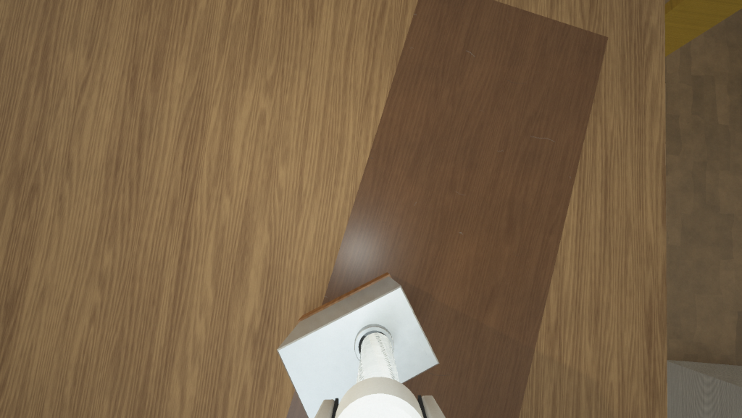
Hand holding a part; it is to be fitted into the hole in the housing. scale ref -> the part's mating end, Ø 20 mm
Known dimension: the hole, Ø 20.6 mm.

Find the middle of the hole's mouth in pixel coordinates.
x=374, y=346
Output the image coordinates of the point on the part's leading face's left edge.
x=362, y=348
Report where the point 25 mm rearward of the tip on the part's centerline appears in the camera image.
x=376, y=359
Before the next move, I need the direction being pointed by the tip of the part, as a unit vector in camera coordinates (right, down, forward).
[-0.01, 0.12, 0.99]
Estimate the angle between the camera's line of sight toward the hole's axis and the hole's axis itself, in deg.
15 deg
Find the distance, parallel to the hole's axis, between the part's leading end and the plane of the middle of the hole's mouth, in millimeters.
Unclear when looking along the axis: probably 0 to 22 mm. A side view would settle it.
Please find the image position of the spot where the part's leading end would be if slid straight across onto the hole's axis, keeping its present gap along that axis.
x=374, y=348
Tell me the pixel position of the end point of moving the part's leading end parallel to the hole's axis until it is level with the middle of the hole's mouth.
x=376, y=346
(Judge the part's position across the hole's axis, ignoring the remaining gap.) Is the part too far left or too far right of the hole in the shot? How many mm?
Right, 1.2 mm
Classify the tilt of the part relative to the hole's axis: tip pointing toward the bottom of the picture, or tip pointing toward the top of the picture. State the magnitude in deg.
down, 1 deg
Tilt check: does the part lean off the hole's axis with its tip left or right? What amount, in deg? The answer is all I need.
right, 3 deg
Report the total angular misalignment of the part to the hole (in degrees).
3 deg
